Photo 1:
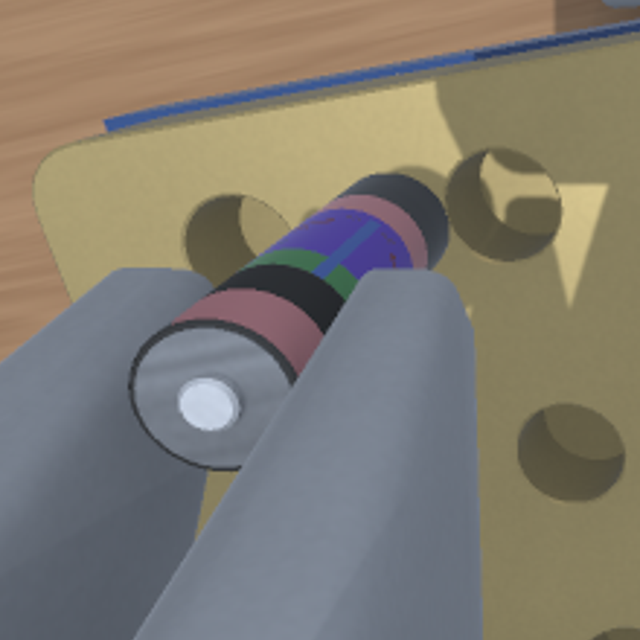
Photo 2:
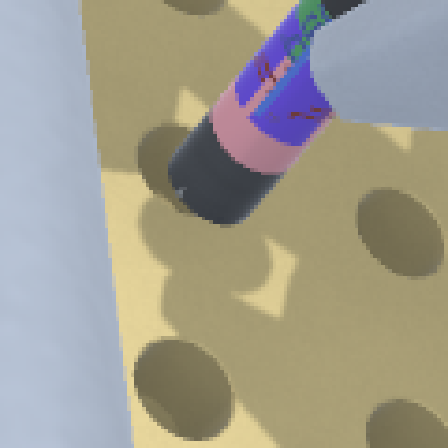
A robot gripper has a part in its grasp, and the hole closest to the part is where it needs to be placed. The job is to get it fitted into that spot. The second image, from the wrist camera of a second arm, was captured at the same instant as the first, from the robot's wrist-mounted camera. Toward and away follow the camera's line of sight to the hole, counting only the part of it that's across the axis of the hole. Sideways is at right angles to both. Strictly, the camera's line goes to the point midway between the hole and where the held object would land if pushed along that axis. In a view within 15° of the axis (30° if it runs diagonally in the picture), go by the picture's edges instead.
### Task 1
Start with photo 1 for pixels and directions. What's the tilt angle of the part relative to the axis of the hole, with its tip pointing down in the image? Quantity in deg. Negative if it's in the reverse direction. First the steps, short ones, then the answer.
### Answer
Tip at (394, 225)
30 mm back along its center line: (289, 327)
If it were straight, that would be at (242, 320)
The difference has a component of 7.4 px down in the image
At about 13.16 px/mm, that's 7.4 / 13.16 = 0.6 mm
Its tail end leans asin(0.6 / 30) = 1° that way, so its tip points up in the image
=> -1
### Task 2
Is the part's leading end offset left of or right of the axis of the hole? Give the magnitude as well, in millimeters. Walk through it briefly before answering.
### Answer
Tip at (394, 225), hole at (501, 207)
Gap along the axis ≈ 8.0 mm
Pushed straight in, it lands at (423, 207)
Its miss has a component of 78.5 px left
Scale that way ≈ 9.79 px/mm
Offset = 78.5 / 9.79 = 8.0 mm
=> Left, 8.0 mm
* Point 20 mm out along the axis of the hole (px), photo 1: (435, 257)
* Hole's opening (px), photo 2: (185, 168)
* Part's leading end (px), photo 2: (209, 187)
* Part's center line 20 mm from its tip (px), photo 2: (304, 74)
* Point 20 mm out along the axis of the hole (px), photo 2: (271, 71)
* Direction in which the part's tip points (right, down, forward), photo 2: [-0.51, 0.64, 0.57]
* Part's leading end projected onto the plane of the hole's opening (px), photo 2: (175, 224)
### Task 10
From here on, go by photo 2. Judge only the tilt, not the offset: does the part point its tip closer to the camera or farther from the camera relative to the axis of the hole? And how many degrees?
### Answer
Closer, 6°
